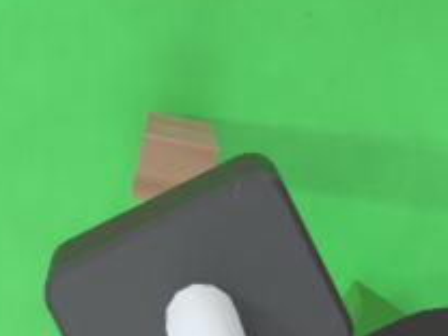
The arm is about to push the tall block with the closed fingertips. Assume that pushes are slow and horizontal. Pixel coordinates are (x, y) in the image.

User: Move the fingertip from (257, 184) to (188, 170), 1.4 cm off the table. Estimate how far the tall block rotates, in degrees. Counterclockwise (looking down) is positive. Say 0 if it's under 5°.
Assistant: -45
